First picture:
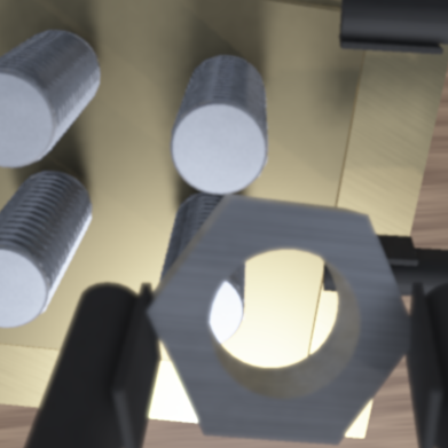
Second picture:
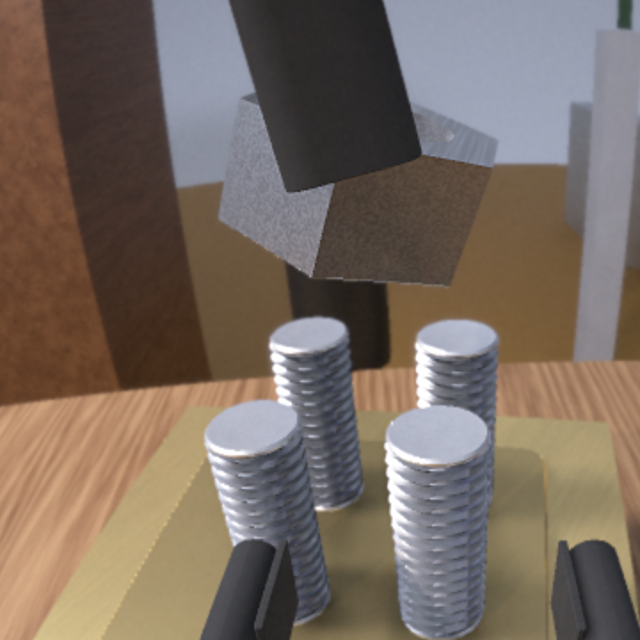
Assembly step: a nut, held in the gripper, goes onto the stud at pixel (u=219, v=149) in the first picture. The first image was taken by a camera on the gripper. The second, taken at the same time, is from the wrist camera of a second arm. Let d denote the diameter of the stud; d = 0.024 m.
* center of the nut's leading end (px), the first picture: (273, 302)
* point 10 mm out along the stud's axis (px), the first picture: (217, 162)
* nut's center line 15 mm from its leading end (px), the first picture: (282, 318)
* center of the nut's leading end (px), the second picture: (348, 228)
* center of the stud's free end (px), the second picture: (437, 430)
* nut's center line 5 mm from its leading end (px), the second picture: (355, 202)
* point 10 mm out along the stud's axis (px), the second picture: (436, 391)
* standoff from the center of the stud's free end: 0.050 m
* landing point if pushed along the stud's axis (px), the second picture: (368, 465)
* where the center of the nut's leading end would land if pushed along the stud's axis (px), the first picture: (269, 207)
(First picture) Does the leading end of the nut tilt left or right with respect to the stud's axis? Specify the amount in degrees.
4° left
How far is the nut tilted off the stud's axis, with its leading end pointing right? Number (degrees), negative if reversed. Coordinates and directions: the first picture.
-4
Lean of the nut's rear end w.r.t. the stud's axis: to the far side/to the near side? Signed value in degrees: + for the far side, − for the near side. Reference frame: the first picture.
-18
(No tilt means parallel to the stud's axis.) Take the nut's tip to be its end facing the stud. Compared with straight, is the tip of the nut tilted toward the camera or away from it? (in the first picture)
The tip is tilted 18° away from the camera.
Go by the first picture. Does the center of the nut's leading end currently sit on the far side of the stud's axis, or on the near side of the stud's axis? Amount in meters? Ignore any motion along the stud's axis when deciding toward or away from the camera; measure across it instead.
0.014 m to the far side
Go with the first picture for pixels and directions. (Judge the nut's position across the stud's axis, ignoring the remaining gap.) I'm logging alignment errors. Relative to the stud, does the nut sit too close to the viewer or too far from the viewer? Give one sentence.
It sits too far from the viewer.
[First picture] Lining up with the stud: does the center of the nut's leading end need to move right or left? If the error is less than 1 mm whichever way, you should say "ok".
left
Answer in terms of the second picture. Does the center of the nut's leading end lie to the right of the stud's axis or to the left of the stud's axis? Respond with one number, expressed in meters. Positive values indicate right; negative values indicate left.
-0.015
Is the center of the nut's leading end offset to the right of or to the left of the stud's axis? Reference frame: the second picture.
left
